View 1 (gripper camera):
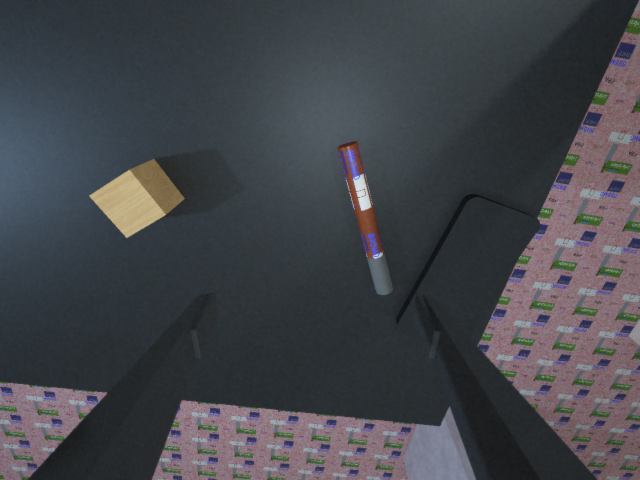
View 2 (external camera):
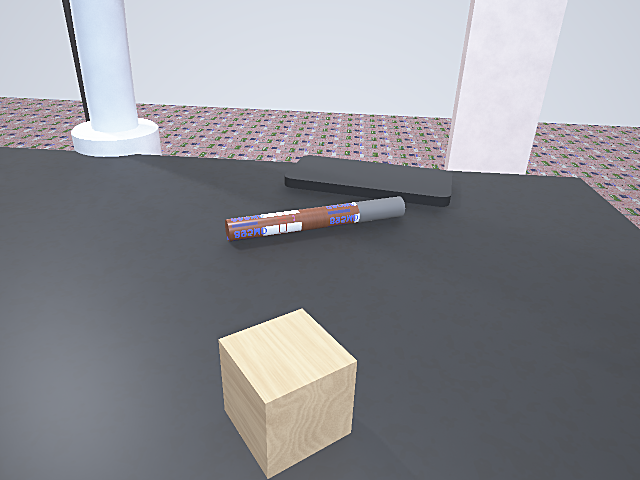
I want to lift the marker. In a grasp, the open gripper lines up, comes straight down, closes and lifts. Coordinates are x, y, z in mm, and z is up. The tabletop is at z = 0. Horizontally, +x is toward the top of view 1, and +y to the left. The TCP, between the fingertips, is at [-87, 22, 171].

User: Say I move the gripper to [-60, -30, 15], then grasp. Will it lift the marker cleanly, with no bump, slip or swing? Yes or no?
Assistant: No

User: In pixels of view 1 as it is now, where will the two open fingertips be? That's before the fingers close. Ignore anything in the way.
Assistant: [336, 152] and [431, 153]

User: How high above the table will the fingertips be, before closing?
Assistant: 15 mm

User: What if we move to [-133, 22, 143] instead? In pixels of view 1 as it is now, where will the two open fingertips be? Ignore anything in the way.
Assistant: [244, 347] and [388, 348]

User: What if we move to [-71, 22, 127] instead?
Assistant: [238, 219] and [393, 221]

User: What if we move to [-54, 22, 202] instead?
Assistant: [164, 270] and [463, 272]

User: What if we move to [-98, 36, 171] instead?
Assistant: [183, 328] and [373, 328]

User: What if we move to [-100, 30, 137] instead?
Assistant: [223, 285] and [376, 286]

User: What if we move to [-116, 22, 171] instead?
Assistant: [226, 363] and [405, 364]

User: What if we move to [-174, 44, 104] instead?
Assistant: [228, 351] and [338, 351]

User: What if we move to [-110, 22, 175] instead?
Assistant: [222, 360] and [409, 361]
